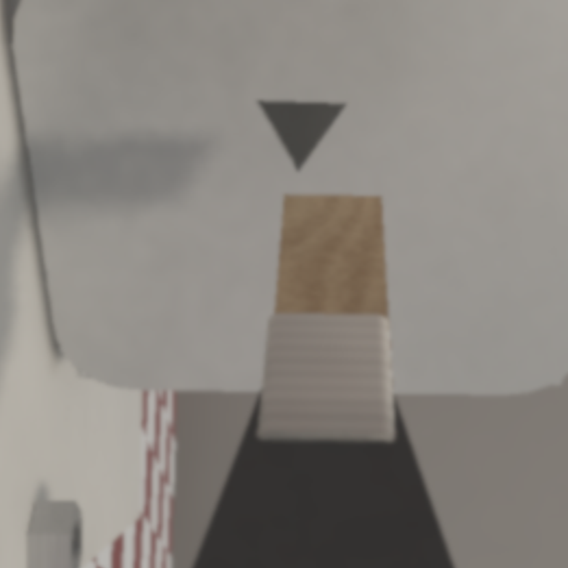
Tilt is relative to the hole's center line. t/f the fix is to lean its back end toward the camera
false
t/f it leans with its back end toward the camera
true
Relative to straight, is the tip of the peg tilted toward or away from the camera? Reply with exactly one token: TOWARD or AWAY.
AWAY
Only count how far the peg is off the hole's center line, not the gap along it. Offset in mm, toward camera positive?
-3.5 mm
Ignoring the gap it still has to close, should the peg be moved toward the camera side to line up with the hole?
Yes
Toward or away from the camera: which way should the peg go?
Toward the camera
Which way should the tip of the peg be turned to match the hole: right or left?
Left
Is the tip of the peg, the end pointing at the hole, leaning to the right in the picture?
Yes
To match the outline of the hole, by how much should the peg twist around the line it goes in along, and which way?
Clockwise, 3°.
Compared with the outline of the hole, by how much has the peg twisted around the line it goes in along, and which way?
Anticlockwise, 3°.
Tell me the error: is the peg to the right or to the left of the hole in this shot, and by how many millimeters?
To the right, 4.7 millimeters
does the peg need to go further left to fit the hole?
yes
